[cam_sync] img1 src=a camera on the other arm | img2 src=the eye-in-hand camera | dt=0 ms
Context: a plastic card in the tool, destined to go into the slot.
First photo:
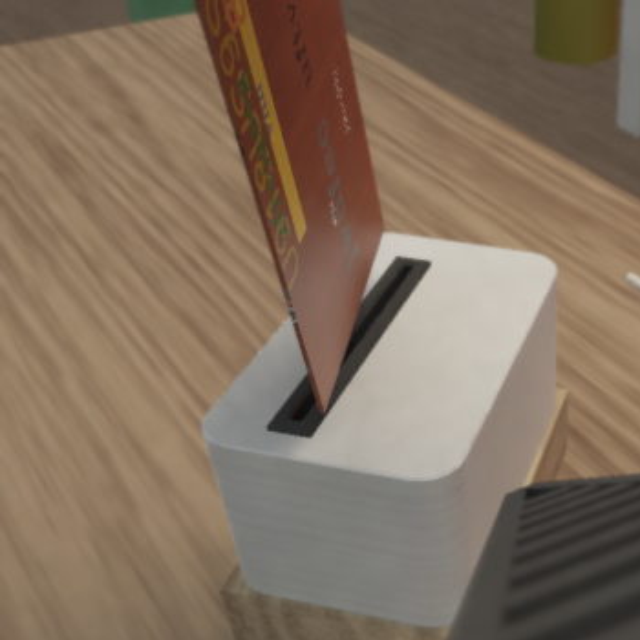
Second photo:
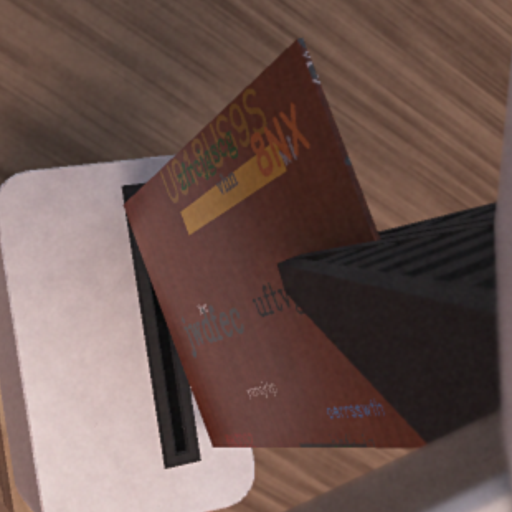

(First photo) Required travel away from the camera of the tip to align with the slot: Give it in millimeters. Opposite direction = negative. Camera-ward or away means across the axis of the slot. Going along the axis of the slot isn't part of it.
0.1
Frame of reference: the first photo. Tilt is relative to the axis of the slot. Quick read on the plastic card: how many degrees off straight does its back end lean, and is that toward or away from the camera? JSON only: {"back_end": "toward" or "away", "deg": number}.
{"back_end": "toward", "deg": 7}
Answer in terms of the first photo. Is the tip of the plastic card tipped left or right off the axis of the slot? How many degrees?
right, 4°
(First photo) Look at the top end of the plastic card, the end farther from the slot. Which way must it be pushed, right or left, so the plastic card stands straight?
Right
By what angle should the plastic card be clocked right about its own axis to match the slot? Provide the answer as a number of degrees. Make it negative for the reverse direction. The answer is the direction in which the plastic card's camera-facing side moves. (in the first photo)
-10
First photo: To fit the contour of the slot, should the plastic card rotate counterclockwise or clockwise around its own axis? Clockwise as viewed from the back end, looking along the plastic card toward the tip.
clockwise
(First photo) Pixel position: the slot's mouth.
[358, 332]
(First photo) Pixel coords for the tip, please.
[355, 313]
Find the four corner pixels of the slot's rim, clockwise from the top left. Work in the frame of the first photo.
[403, 263], [413, 264], [301, 418], [289, 416]
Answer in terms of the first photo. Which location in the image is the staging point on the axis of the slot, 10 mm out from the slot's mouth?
[351, 288]
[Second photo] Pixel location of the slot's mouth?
[162, 324]
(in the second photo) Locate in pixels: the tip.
[169, 324]
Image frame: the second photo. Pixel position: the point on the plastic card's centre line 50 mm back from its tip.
[263, 286]
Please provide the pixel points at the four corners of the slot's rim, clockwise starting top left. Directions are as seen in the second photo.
[138, 198], [148, 196], [187, 449], [177, 452]
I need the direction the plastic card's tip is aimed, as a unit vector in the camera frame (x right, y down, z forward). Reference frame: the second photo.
[-0.33, 0.18, 0.93]
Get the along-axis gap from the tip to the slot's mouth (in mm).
4.6 mm
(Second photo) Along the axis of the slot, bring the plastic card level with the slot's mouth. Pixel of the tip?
[162, 324]
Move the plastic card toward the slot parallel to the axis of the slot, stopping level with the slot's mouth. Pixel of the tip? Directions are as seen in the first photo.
[358, 332]
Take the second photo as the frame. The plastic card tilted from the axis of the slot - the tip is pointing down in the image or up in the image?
down
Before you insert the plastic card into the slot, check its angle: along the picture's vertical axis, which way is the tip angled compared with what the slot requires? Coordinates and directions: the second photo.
Down
